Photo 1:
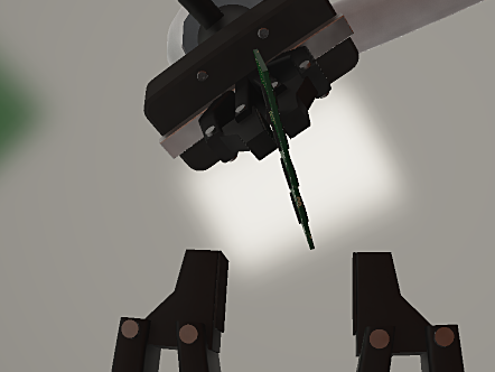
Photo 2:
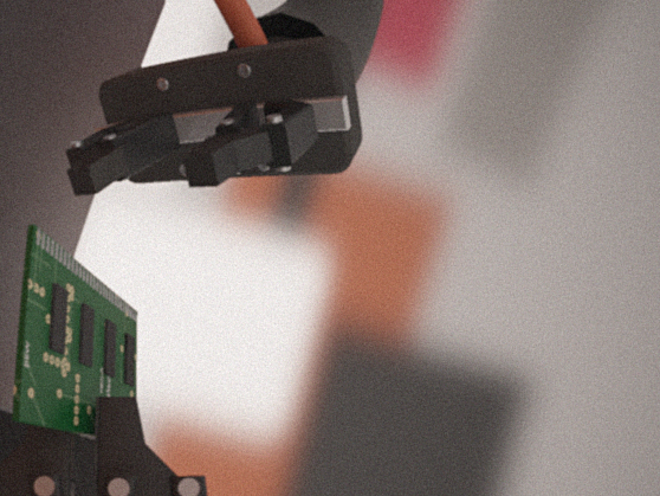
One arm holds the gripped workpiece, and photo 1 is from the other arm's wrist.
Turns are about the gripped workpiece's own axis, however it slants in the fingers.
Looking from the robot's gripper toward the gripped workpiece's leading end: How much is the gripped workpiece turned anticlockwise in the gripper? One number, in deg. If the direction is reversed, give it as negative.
+20.0

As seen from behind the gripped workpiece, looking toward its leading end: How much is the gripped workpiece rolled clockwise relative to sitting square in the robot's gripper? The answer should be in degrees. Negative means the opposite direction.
-20.0

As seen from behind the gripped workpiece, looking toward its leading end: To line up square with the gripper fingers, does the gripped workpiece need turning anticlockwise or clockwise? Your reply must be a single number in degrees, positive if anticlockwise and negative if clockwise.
-20.0
